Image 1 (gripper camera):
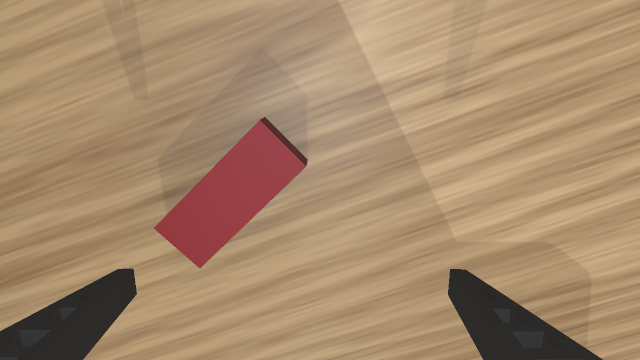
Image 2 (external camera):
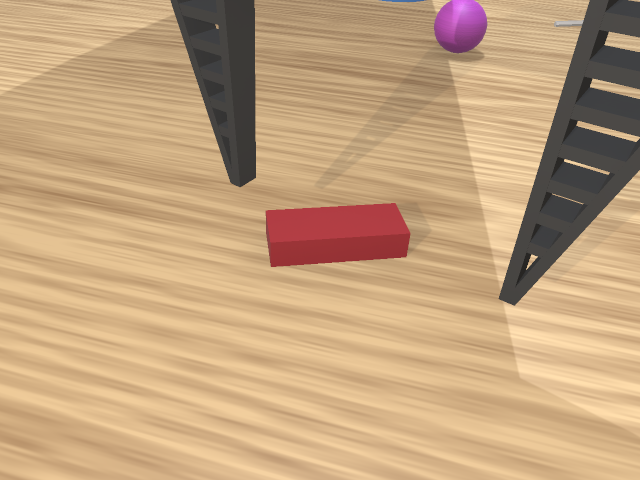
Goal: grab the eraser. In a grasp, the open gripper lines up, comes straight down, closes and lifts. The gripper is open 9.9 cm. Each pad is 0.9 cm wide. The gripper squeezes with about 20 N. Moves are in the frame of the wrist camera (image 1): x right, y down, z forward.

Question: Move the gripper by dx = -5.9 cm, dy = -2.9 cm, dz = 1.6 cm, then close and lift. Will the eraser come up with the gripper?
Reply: No.

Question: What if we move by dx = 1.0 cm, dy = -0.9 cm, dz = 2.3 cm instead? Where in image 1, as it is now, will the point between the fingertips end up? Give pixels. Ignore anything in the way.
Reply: [321, 242]
